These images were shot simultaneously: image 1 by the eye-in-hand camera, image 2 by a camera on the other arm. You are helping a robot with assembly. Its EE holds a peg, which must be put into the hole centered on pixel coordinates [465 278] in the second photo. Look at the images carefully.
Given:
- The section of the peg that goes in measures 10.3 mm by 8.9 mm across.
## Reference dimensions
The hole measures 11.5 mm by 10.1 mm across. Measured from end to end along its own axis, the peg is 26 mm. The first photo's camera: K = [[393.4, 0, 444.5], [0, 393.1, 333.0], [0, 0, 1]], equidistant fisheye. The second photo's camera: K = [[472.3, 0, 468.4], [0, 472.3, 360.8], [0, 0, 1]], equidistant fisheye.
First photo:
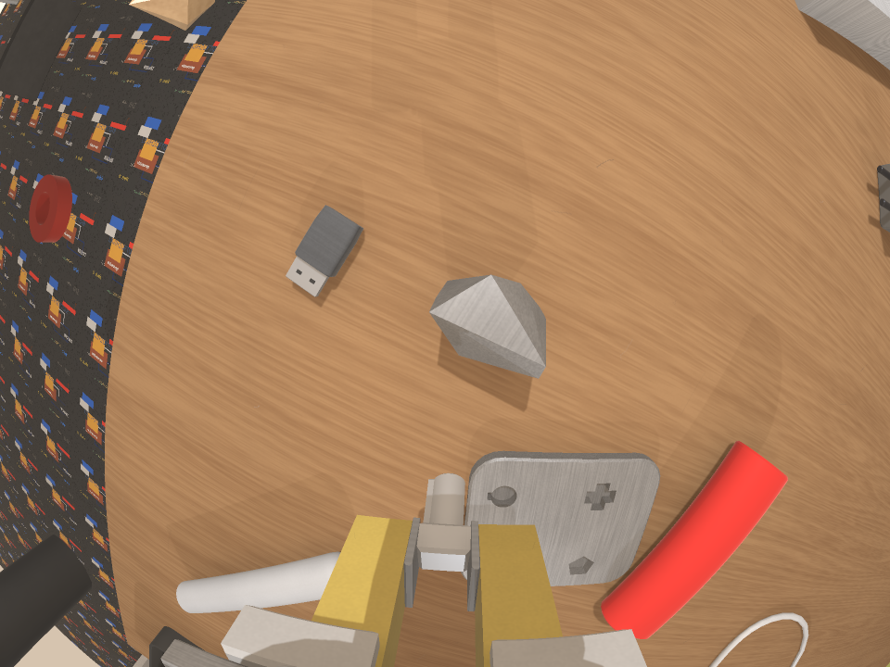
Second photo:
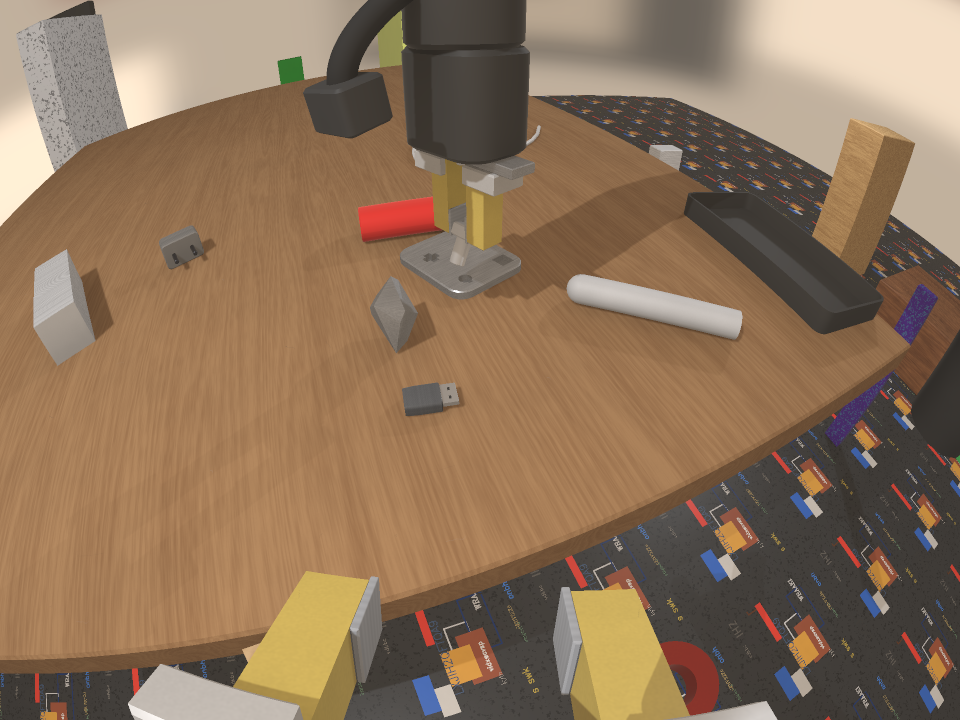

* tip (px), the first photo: (449, 481)
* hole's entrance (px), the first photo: (503, 496)
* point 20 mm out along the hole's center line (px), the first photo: (508, 527)
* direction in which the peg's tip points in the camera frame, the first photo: [0.07, -0.53, 0.84]
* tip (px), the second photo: (456, 263)
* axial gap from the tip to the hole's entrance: 3.37 cm
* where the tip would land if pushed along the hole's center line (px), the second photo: (457, 306)
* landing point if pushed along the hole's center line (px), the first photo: (452, 434)

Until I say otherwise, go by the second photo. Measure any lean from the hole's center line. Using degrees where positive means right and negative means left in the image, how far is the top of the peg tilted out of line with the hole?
18°

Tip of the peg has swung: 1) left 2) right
1

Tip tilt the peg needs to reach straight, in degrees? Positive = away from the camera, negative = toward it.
+16°

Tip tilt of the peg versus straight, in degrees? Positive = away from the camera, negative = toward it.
-16°

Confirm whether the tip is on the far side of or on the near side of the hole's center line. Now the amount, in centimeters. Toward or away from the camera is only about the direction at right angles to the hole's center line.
3.29 cm to the near side

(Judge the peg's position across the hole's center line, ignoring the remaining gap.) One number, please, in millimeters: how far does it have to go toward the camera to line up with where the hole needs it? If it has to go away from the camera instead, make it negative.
-32.9 mm

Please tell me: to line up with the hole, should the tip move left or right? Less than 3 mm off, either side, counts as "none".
right

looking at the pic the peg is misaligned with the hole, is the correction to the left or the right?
to the right
